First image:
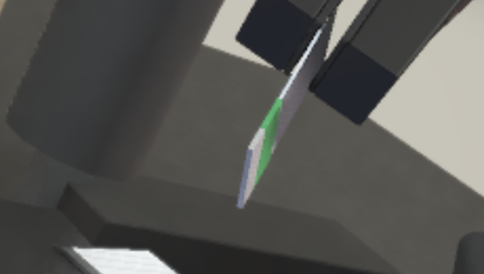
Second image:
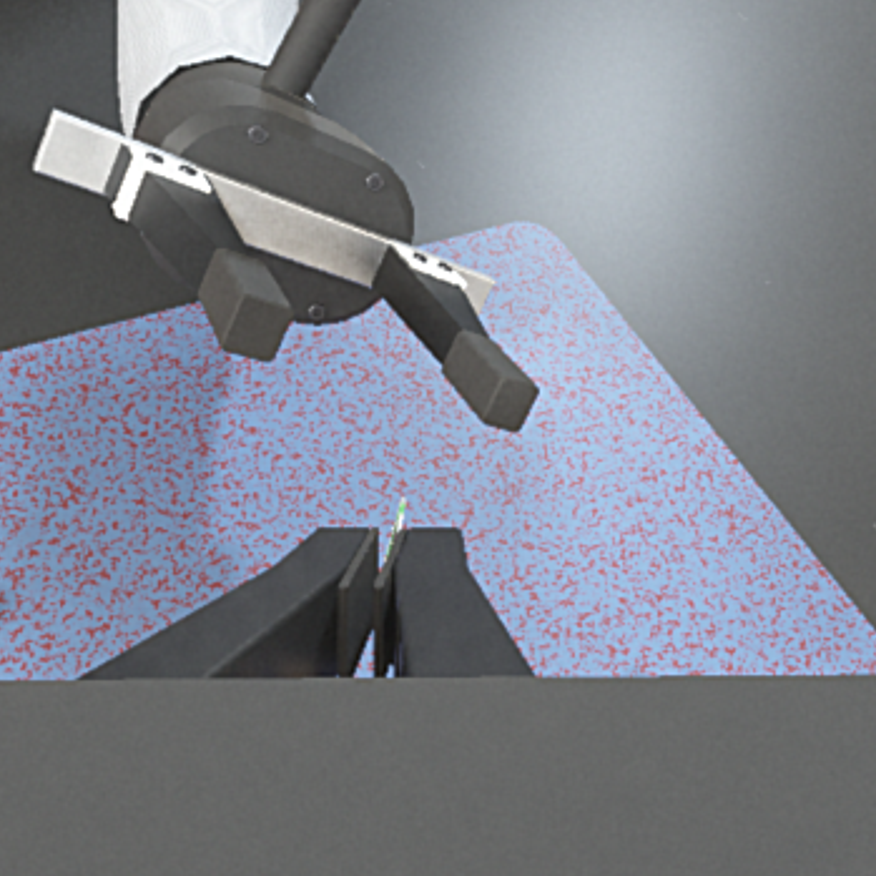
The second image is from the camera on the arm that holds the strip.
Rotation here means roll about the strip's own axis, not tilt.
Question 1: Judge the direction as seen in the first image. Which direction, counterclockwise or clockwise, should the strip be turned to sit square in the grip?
Clockwise
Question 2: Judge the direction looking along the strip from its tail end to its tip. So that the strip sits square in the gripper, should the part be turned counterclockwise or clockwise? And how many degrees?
15° counterclockwise
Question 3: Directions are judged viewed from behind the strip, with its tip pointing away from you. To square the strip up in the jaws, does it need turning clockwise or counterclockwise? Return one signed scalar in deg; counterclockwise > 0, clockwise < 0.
15
